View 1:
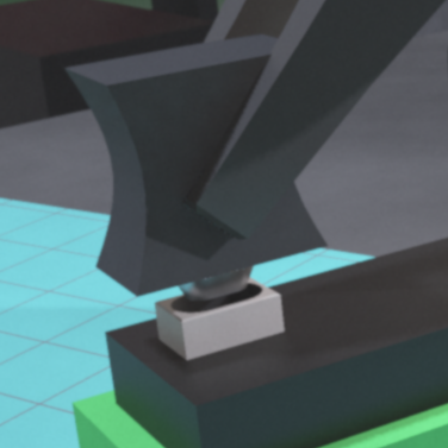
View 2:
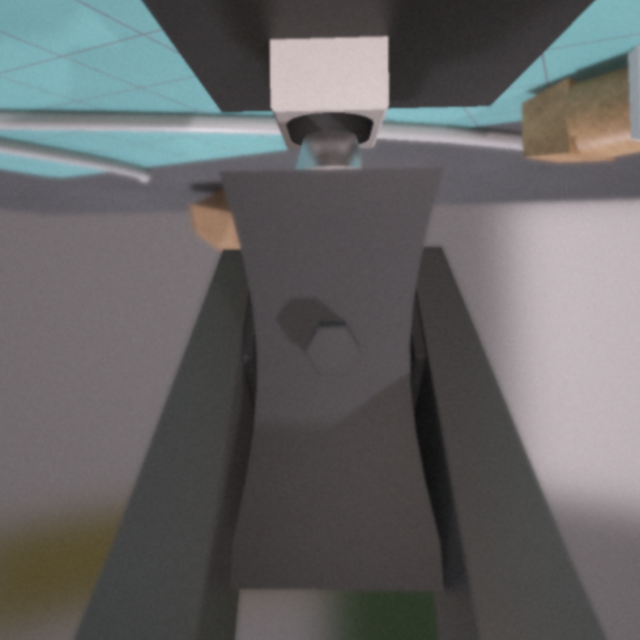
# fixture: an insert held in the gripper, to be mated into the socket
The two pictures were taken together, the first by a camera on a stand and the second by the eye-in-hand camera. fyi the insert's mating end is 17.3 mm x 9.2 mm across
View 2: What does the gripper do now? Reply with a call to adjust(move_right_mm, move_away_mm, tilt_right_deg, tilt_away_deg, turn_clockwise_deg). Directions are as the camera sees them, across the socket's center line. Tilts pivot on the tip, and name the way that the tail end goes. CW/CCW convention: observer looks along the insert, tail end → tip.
adjust(0.0, 0.0, 0, 0, 0)
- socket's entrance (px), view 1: (217, 297)
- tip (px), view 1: (216, 290)
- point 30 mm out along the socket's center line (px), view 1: (199, 157)
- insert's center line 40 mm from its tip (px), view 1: (192, 101)
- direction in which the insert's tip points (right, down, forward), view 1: [0.08, 0.94, 0.34]
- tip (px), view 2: (330, 142)
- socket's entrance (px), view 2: (329, 132)
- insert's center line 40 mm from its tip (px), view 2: (334, 433)
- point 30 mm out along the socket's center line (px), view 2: (332, 349)
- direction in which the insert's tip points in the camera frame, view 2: [-0.01, -1.00, 0.03]
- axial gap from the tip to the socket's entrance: 1.4 mm
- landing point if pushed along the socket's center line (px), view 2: (329, 132)
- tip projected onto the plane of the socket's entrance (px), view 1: (217, 297)
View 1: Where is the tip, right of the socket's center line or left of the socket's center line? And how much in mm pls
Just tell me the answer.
0.0 mm
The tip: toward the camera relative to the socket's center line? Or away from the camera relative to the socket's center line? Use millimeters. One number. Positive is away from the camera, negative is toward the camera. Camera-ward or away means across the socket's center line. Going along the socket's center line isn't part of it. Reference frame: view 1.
0.0
